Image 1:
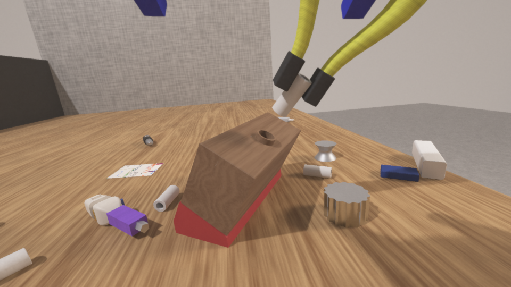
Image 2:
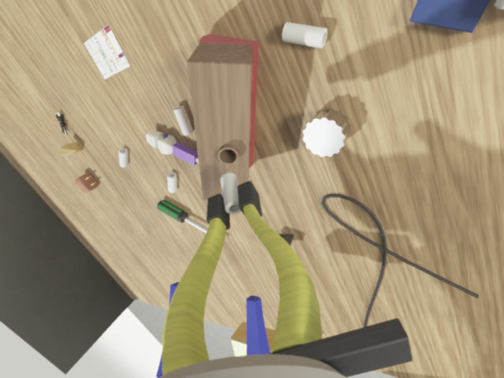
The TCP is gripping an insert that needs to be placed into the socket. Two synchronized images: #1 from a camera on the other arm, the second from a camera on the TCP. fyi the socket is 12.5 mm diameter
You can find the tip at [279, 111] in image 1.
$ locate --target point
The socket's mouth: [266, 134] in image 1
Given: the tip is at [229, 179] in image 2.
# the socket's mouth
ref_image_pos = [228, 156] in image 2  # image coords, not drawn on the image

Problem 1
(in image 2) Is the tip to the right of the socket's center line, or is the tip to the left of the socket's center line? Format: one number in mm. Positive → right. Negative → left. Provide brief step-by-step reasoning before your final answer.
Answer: Tip at [229, 179], socket at [228, 156]
Gap along the axis ≈ 21.4 mm
Pushed straight in, it lands at [231, 161]
Its miss has a component of 3.7 px right
Scale that way ≈ 1.37 px/mm
Offset = 3.7 / 1.37 = 2.7 mm
Answer: 2.7

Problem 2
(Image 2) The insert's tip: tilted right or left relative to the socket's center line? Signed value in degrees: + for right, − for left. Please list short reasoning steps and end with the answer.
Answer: Tip at [229, 179]
20 mm back along its center line: [233, 200]
If it were straight, that would be at [226, 199]
The difference has a component of 6.4 px right
At about 1.62 px/mm, that's 6.4 / 1.62 = 4.0 mm
Its tail end leans asin(4.0 / 20) = 12° that way, so its tip points left
Answer: -12

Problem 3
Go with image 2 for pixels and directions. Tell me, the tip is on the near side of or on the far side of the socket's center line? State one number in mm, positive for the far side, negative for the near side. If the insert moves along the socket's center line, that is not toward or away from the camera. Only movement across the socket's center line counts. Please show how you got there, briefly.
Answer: Image 2: tip at [229, 179], socket at [228, 156]
Image 1: tip at [279, 111], socket at [266, 134]
Let g be the gap along the axis, d the offset away from image 2's camera, and s the offset to the right in image 2
s ≈ 2.7 mm
In image 2 it looks 15.3 mm out along the axis: 0.56 g + 0.83 d - 0.01 s = 15.3
In image 1 it looks 17.9 mm out along the axis: 0.92 g - 0.37 d - 0.13 s = 17.9
Solving: g = 21.4 mm, d = 4.0 mm
Answer: 4.0
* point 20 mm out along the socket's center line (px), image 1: [277, 110]
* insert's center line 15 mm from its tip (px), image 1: [292, 93]
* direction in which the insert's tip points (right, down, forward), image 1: [-0.51, 0.70, 0.51]
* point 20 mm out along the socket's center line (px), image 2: [225, 172]
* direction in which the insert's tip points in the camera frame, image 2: [-0.18, -0.67, 0.72]
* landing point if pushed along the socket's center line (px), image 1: [267, 137]

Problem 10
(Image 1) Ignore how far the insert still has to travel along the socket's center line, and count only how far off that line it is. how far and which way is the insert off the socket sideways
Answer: 1.2 mm right

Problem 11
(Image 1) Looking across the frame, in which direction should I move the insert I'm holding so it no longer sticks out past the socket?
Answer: To the left.

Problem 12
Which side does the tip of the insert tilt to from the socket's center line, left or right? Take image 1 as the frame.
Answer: left

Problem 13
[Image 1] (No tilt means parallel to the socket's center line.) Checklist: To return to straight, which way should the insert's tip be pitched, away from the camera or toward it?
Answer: The tip should be pitched 4° toward the camera.

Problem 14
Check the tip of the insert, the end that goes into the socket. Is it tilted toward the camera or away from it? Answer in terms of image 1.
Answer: Away from it
